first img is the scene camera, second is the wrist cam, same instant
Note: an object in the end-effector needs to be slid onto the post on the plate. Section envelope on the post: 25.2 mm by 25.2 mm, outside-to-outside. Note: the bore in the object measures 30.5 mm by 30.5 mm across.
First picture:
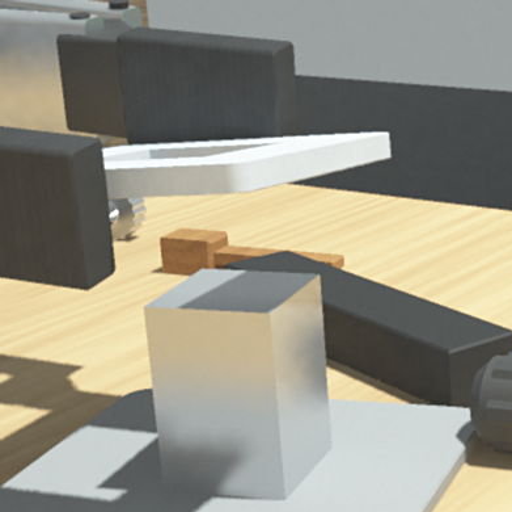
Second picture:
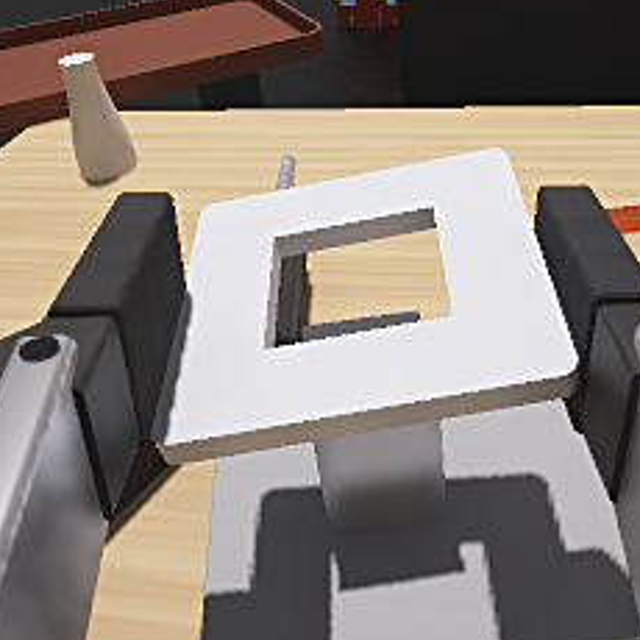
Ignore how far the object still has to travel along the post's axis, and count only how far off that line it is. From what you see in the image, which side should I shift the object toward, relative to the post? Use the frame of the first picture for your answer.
The right

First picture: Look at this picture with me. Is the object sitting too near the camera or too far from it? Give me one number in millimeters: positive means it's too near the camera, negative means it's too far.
-4 mm

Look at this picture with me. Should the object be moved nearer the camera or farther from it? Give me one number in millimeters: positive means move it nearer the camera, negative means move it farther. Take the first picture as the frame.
+4 mm

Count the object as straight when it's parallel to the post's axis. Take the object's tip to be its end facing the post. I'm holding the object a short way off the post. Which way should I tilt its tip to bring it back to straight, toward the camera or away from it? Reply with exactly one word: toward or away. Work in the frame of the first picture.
away
